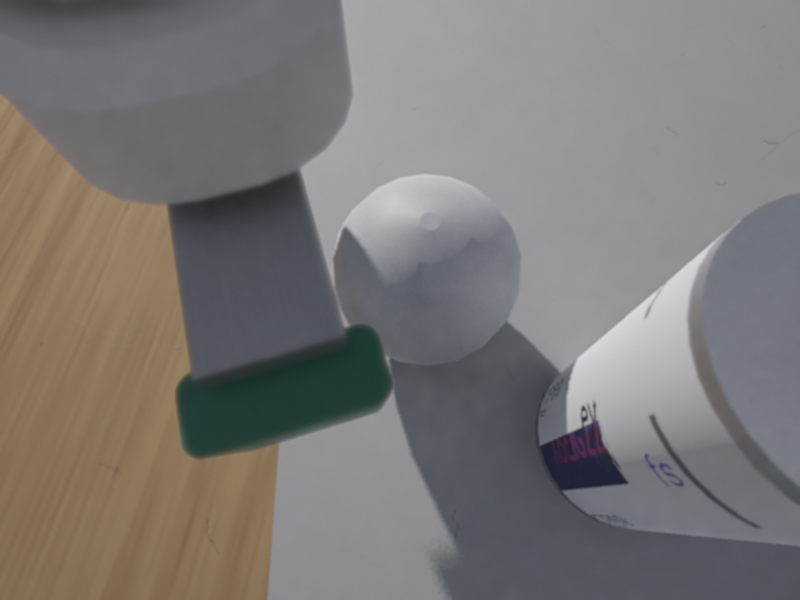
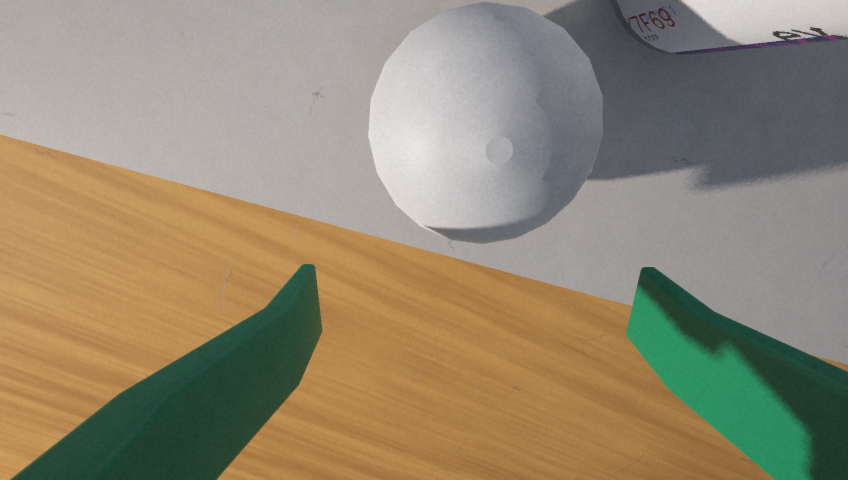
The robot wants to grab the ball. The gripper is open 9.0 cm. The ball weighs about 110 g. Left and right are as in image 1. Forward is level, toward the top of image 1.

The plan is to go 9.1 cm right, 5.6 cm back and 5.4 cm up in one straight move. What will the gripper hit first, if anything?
Nothing
